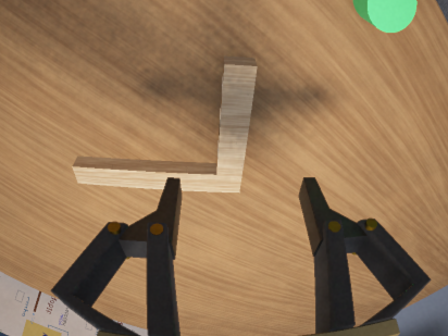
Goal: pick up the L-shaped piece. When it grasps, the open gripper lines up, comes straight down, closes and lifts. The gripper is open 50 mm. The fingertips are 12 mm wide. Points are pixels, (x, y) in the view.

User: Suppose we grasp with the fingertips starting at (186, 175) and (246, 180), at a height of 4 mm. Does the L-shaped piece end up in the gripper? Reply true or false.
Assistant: false
